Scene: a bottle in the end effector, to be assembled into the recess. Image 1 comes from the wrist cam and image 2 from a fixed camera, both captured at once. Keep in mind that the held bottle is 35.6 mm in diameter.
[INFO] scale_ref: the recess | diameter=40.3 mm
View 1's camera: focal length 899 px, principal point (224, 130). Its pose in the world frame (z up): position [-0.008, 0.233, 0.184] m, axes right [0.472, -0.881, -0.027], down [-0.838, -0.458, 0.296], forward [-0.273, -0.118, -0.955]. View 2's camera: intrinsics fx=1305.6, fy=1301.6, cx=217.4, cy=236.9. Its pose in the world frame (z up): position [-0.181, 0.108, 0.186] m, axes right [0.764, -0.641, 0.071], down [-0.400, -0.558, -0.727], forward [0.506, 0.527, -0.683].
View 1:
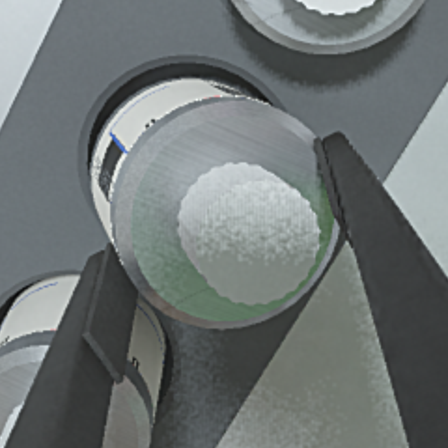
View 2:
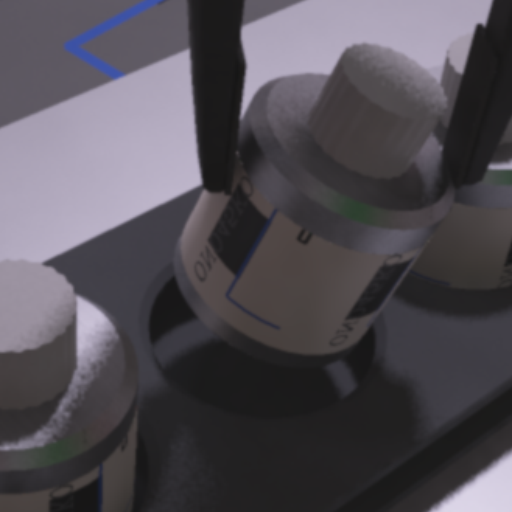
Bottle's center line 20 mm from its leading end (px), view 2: (313, 214)
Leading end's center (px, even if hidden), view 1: (183, 170)
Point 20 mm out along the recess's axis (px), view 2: (274, 241)
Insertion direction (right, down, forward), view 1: [0.03, -0.30, 0.95]
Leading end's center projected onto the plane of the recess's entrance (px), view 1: (185, 159)
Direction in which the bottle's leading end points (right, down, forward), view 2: [-0.37, 0.69, 0.62]
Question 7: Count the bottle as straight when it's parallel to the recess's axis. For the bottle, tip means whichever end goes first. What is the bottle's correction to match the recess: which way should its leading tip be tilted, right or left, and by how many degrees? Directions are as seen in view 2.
Right, 18 degrees
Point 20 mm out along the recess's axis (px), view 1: (181, 203)
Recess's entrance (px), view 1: (188, 164)
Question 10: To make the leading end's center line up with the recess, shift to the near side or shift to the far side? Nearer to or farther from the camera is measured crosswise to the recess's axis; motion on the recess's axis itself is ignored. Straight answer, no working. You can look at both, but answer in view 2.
Near side
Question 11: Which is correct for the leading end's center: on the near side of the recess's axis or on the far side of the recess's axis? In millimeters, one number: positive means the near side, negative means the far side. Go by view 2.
-1.2
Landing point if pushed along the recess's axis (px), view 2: (262, 318)
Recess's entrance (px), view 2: (263, 323)
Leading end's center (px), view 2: (265, 294)
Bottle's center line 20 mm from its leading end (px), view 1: (208, 194)
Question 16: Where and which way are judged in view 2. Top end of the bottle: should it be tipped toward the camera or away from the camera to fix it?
toward
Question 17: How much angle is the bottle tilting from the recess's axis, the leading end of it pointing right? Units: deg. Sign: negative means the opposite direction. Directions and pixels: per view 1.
-14
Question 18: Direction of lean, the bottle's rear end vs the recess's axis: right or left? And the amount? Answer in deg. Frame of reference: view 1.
14° right
